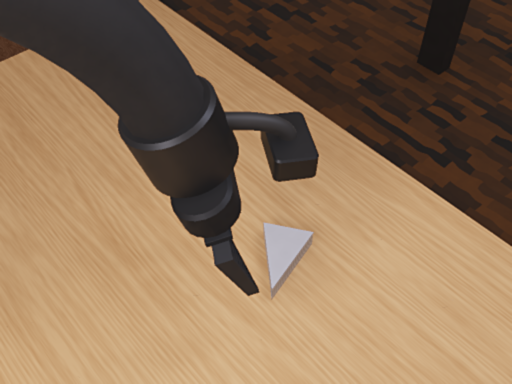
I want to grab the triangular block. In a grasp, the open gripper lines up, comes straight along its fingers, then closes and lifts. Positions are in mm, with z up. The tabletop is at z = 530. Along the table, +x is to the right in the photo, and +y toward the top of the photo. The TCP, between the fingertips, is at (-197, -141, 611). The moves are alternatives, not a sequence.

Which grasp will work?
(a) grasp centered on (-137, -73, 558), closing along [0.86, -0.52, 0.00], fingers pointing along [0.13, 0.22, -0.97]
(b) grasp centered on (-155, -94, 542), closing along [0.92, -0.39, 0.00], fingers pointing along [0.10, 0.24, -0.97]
(b)

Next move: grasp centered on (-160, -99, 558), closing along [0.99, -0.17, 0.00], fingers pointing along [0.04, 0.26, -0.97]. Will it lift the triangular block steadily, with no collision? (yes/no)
no

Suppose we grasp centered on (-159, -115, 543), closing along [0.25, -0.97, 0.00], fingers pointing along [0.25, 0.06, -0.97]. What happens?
A finger hits the triangular block on the way in.

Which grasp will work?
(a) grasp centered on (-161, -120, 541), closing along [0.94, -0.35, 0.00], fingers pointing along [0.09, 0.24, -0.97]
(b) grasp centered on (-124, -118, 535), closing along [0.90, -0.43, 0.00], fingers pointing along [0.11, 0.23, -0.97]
(a)

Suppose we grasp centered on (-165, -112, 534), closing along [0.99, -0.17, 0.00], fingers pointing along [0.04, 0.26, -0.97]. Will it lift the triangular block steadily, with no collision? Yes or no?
Yes

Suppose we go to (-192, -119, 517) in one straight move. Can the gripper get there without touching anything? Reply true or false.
false

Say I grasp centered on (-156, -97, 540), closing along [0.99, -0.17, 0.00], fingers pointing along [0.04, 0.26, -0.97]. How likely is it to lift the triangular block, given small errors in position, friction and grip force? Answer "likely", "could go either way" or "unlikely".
likely

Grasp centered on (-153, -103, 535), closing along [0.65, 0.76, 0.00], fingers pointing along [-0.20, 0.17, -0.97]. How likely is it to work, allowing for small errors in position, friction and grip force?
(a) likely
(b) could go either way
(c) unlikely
b
